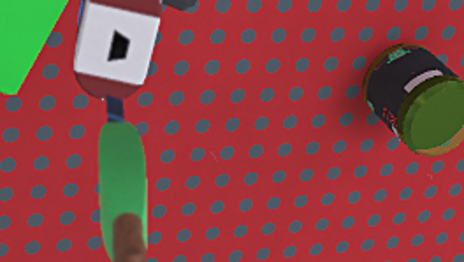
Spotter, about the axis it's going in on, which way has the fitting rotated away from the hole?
Counterclockwise

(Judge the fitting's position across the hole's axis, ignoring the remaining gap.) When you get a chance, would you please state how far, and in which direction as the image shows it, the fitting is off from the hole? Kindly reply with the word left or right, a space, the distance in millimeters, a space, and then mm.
left 0.7 mm

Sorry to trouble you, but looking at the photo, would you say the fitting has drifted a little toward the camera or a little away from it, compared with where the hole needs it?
away

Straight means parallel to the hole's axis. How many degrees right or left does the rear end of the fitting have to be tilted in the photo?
2° left.

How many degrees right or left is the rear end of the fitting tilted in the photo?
2° right.
